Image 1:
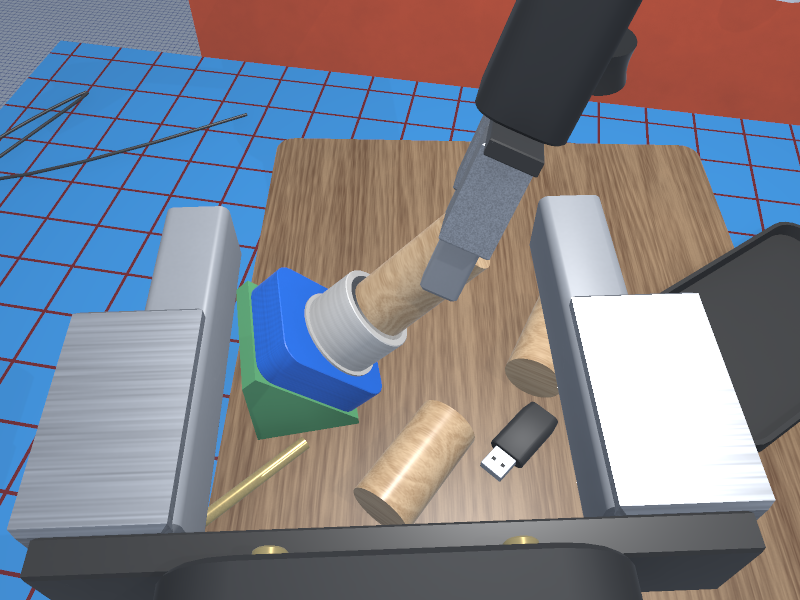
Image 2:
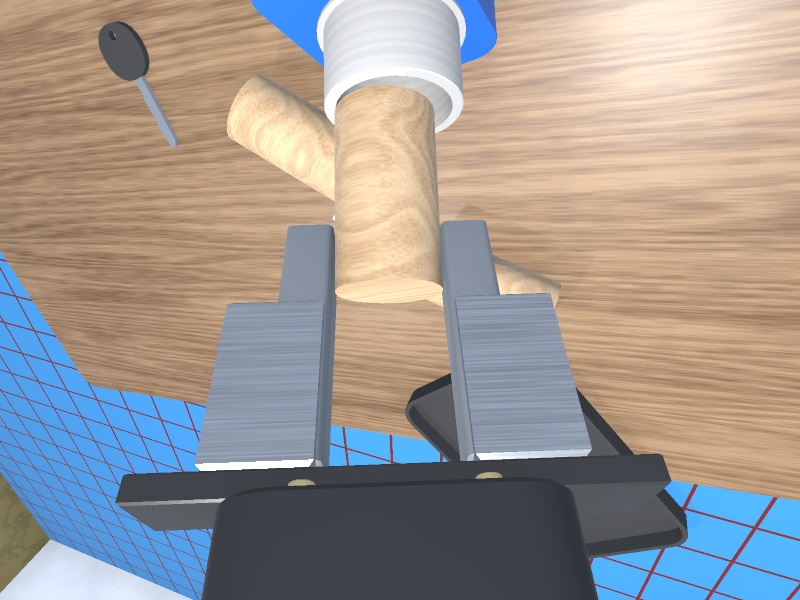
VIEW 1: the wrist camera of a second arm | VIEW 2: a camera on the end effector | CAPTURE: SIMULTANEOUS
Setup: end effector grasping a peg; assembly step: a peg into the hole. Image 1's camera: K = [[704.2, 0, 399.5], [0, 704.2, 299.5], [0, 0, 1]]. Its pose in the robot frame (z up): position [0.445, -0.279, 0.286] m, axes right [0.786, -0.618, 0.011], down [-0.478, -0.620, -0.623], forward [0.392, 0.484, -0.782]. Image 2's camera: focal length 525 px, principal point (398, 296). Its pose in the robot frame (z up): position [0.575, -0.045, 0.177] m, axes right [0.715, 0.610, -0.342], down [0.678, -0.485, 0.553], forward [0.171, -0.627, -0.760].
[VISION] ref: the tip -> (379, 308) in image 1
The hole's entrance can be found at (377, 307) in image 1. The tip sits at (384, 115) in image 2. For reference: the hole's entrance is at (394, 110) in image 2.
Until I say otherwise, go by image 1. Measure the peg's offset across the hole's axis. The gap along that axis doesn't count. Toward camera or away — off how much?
2.8 mm toward the camera.

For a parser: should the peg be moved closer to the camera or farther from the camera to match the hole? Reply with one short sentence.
It should be moved farther from the camera.

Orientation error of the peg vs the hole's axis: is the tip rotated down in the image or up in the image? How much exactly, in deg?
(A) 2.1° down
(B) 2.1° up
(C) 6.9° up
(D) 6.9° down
A

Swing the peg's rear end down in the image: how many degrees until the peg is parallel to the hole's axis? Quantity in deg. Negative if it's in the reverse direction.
+2.1

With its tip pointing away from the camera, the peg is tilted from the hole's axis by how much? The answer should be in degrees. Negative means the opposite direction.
+1.0

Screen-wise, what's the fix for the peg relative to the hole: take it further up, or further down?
Take it further up on the screen.

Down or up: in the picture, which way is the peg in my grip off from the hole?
down
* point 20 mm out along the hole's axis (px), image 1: (409, 284)
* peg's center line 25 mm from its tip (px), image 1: (418, 277)
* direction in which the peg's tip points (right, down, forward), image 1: [-0.71, 0.55, 0.45]
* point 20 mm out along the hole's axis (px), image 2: (396, 173)
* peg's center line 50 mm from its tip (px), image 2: (388, 278)
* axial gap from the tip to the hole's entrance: 1.7 mm
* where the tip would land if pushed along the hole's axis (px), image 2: (384, 110)
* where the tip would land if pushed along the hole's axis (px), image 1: (376, 310)
